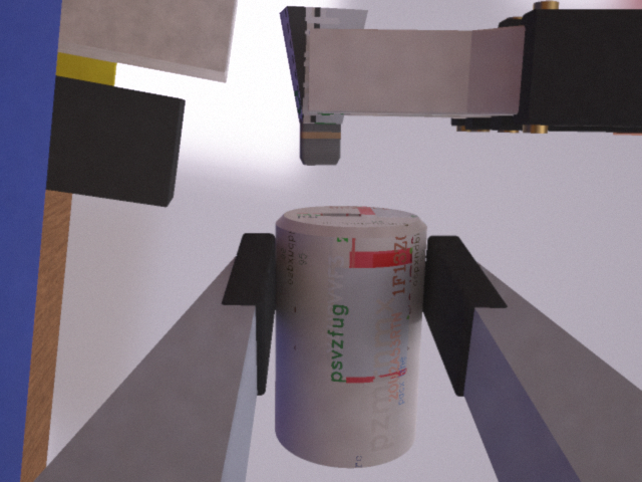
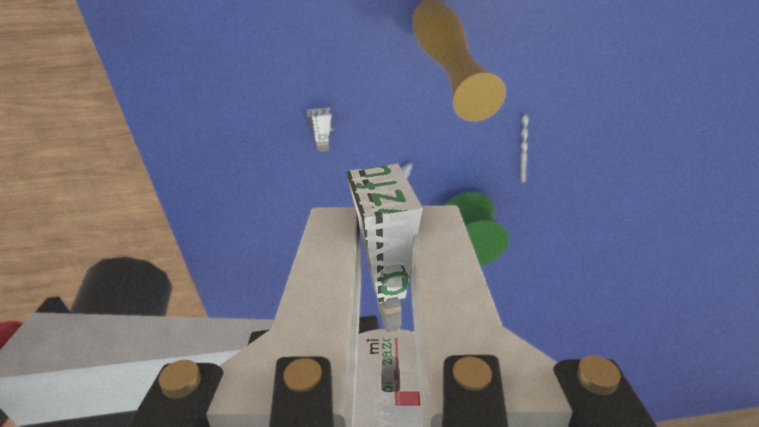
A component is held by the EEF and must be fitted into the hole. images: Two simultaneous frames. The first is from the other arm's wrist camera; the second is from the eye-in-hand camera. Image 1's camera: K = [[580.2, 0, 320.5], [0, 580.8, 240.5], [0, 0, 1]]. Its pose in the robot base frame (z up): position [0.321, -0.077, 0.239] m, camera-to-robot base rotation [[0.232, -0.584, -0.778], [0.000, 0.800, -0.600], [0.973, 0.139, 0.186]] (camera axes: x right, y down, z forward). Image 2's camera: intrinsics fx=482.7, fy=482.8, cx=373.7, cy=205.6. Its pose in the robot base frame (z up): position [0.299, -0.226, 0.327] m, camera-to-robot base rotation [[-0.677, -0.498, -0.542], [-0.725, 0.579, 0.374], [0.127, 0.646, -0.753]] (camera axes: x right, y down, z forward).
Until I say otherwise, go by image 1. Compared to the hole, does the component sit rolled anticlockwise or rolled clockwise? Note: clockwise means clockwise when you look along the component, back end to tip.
anticlockwise

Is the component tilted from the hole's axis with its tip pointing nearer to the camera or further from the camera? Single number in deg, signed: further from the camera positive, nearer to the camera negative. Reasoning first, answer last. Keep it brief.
Tip at (319, 164)
30 mm back along its center line: (322, 29)
If it were straight, that would be at (321, 30)
The difference has a component of 0.5 px nearer to the camera
At about 0.7 px/mm, that's 0.5 / 0.7 = 0.7 mm
Its back end leans asin(0.7 / 30) = 1° that way, so its tip points further from the camera
=> 1

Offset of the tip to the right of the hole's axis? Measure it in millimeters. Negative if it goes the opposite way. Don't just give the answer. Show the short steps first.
Tip at (319, 164), hole at (341, 214)
Gap along the axis ≈ 11.8 mm
Pushed straight in, it lands at (318, 214)
Its miss has a component of 22.4 px to the left
Scale that way ≈ 4.18 px/mm
Offset = 22.4 / 4.18 = 5.4 mm
=> -5.4

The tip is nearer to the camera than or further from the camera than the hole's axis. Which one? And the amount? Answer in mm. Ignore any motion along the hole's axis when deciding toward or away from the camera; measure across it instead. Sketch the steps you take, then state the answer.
Image 1: tip at (319, 164), hole at (341, 214)
Image 2: tip at (389, 318), hole at (390, 373)
Let g be the gap along the axis, d the offset away from image 1's camera, and s the offset to the right in image 1
s ≈ -5.4 mm
In image 1 it looks 11.6 mm out along the axis: 0.99 g + 0.15 d = 11.6
In image 2 it looks 0.1 mm across the axis (right is positive): 1.0 d - 0.04 s = 0.1
Solving: g = 11.7 mm, d = -0.1 mm
=> 0.1 mm nearer

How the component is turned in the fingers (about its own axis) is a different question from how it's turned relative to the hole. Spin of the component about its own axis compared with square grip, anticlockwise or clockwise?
anticlockwise
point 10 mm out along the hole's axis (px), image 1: (342, 172)
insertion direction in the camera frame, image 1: [-0.02, 0.98, 0.20]
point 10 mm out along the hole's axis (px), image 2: (389, 342)
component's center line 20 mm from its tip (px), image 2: (385, 247)
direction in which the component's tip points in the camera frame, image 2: [0.06, 0.85, 0.53]
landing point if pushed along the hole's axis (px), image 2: (390, 354)
